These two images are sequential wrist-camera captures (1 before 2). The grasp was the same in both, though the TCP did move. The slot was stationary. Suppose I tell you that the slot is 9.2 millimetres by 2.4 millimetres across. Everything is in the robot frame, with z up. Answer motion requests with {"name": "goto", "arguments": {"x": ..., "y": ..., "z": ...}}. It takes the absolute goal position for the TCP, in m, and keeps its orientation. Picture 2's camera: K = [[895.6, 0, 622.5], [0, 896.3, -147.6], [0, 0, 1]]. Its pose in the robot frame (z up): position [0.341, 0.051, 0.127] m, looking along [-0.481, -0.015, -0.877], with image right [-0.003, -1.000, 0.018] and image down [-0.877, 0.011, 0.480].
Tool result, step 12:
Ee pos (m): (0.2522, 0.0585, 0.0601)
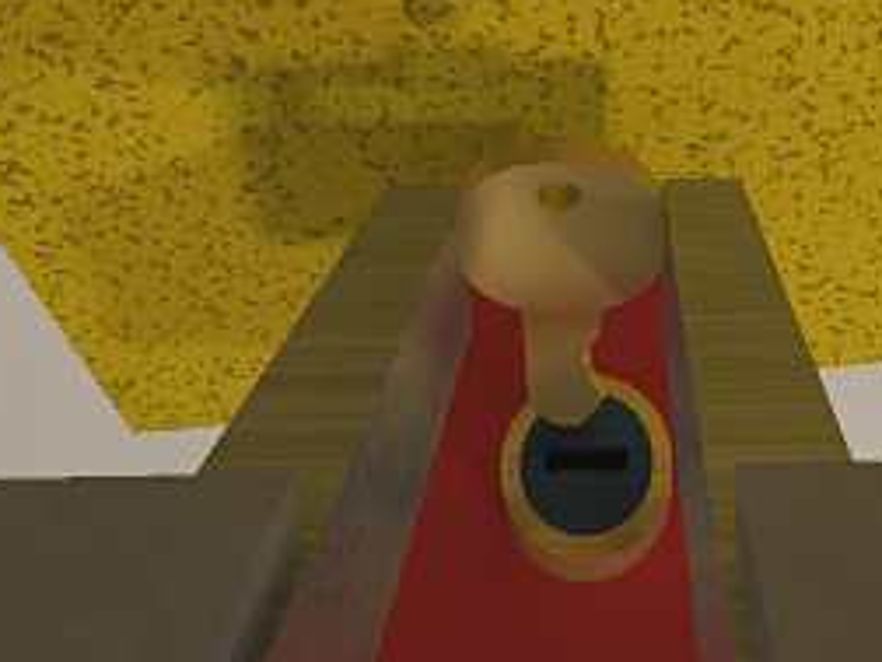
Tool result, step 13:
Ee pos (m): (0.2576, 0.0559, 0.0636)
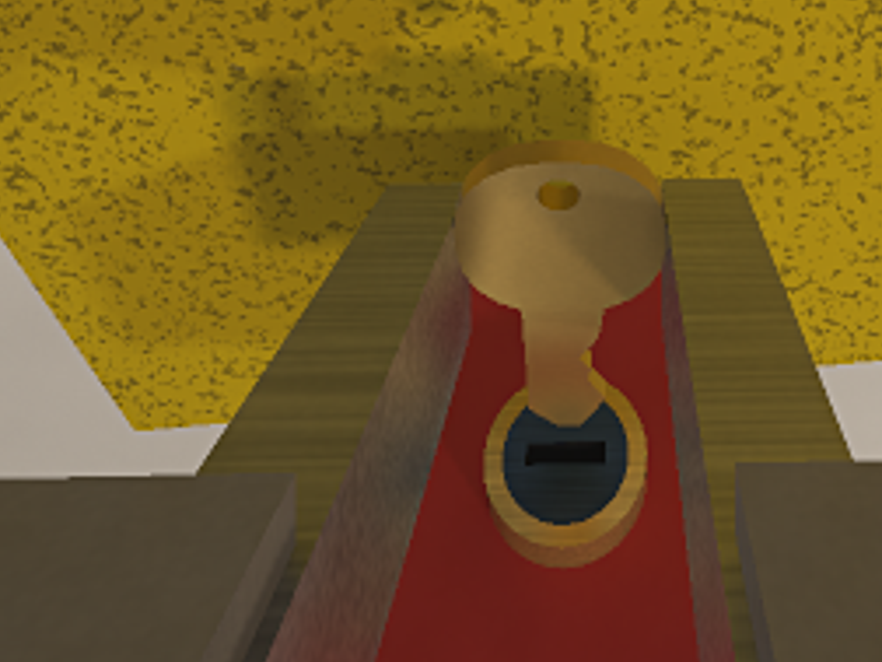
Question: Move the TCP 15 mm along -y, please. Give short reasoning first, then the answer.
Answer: Now at (0.2576, 0.0559, 0.0636)
Move by (0.0000, -0.0150, 0.0000)
x: 0.2576 + 0.0000 = 0.2576
y: 0.0559 - 0.0150 = 0.0409
z: 0.0636 + 0.0000 = 0.0636
So: {"name": "goto", "arguments": {"x": 0.2576, "y": 0.0409, "z": 0.0636}}
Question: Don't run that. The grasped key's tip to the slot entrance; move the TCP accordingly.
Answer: {"name": "goto", "arguments": {"x": 0.2507, "y": 0.0566, "z": 0.0638}}
